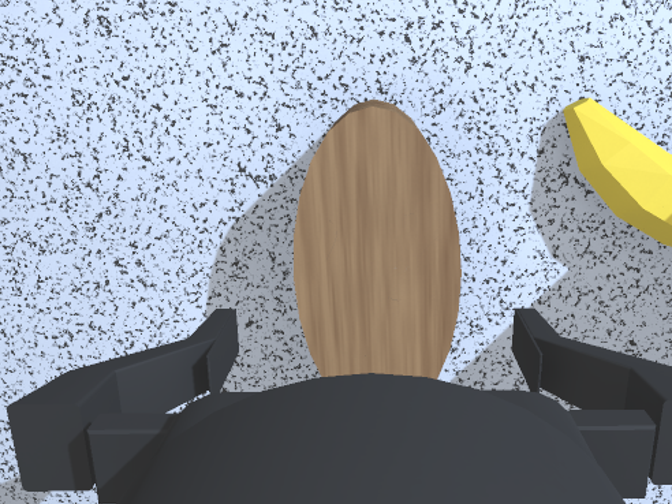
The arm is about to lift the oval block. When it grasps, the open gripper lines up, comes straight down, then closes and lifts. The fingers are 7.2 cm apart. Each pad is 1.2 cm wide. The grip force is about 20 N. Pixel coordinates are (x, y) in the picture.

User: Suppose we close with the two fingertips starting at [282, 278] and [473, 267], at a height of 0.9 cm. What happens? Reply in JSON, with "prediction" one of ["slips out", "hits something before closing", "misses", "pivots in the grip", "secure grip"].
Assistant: {"prediction": "secure grip"}
